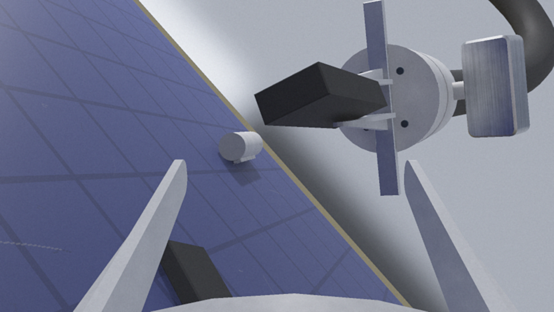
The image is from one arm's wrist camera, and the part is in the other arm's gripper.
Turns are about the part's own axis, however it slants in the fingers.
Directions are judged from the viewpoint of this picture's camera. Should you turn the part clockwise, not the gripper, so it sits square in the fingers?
yes
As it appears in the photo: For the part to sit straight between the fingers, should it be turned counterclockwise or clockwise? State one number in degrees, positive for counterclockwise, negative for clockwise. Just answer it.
-18
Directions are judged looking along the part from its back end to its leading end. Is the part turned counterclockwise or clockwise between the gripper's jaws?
clockwise
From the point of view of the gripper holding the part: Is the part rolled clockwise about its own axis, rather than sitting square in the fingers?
yes
